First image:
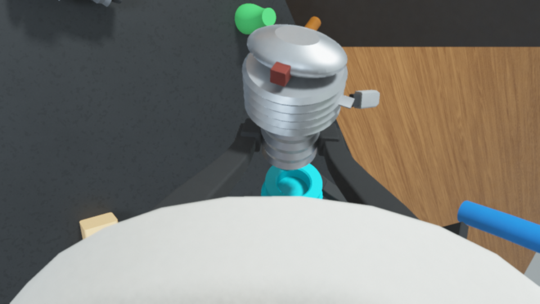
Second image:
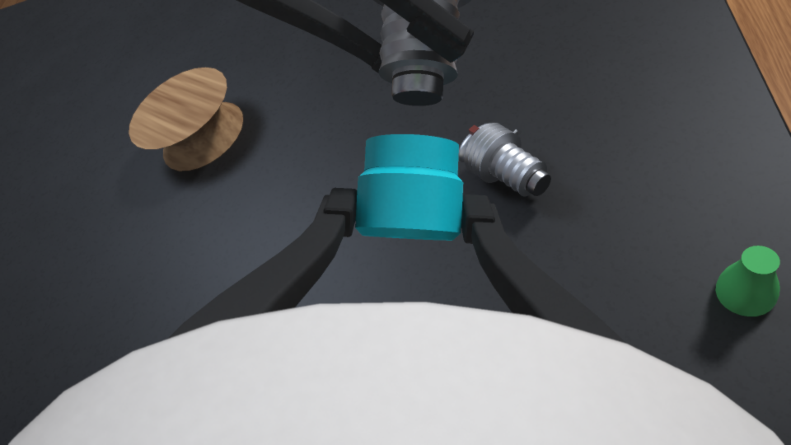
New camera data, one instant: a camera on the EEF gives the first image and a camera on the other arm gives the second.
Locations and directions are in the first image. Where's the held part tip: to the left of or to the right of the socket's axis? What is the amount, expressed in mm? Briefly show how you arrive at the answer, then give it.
Tip at [288, 157], socket at [293, 181]
Gap along the axis ≈ 13.1 mm
Pushed straight in, it lands at [285, 176]
Its miss has a component of 8.7 px left
Scale that way ≈ 2.4 px/mm
Offset = 8.7 / 2.4 = 3.6 mm
Answer: 3.6 mm left

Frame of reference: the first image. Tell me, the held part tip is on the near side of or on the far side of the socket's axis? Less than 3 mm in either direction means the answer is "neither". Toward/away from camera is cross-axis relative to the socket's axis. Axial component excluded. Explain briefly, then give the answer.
The first image: tip at [288, 157], socket at [293, 181]
The second image: tip at [417, 98], socket at [412, 144]
Let g be the gap along the axis, d the offset away from the first image's camera, and s the offset to the right in the first image
s ≈ -3.7 mm
In the first image it looks 8.8 mm out along the axis: 0.56 g + 0.83 d + 0.02 s = 8.8
In the second image it looks 12.0 mm out along the axis: 0.98 g - 0.06 d + 0.19 s = 12.0
Solving: g = 13.1 mm, d = 1.9 mm
Answer: neither

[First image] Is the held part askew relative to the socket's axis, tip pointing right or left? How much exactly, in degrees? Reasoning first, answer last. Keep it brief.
Tip at [288, 157]
50 mm back along its center line: [295, 50]
If it were straight, that would be at [302, 51]
The difference has a component of 6.3 px left
At about 3.52 px/mm, that's 6.3 / 3.52 = 1.8 mm
Its tail end leans asin(1.8 / 50) = 2° that way, so its tip points right
Answer: 2° right
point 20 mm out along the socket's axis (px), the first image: [298, 151]
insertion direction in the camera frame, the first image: [-0.04, 0.62, 0.78]
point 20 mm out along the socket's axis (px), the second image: [416, 67]
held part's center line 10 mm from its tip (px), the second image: [418, 62]
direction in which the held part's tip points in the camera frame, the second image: [-0.04, 1.00, -0.08]
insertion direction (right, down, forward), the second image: [-0.05, 1.00, -0.05]
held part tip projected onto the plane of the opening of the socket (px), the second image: [414, 147]

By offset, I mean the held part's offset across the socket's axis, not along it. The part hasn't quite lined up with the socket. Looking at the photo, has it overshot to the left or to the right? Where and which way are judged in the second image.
It has overshot to the right.

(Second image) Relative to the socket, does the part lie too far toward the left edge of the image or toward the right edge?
It lies too far toward the right edge.
